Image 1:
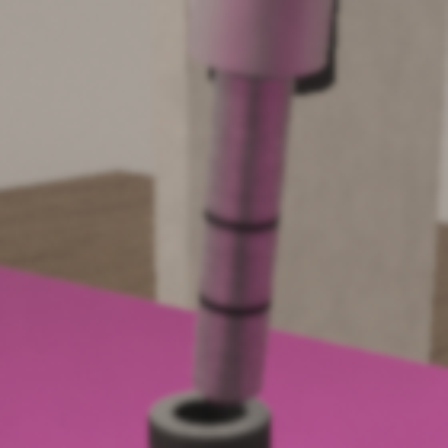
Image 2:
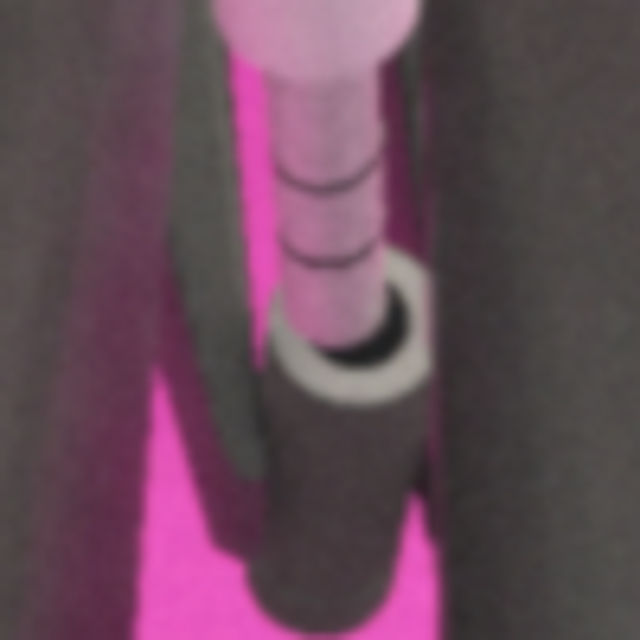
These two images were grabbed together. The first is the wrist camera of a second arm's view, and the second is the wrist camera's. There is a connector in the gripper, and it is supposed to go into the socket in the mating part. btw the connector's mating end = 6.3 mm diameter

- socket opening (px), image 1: (209, 412)
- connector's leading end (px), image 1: (226, 393)
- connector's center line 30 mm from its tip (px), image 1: (256, 54)
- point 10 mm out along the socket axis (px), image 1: (208, 305)
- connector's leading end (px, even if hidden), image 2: (334, 309)
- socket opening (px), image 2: (357, 320)
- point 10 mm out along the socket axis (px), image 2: (368, 244)
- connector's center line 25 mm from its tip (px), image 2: (319, 57)
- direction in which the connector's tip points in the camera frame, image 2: [0.03, 0.70, 0.72]
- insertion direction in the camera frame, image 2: [-0.06, 0.61, 0.79]
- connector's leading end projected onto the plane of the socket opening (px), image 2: (332, 322)
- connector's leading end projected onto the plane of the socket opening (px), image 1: (226, 412)

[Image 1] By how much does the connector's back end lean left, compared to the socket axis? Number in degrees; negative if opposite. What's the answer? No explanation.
-5

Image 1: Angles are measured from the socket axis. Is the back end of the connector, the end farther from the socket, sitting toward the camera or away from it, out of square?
Toward the camera

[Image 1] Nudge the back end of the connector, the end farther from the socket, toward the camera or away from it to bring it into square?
Away from it

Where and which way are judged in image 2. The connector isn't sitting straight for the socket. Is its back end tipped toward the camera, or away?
Away

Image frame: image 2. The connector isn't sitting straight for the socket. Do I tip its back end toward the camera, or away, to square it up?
Toward

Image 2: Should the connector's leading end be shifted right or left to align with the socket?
right

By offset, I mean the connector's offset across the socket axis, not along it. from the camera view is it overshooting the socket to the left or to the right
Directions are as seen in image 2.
to the left
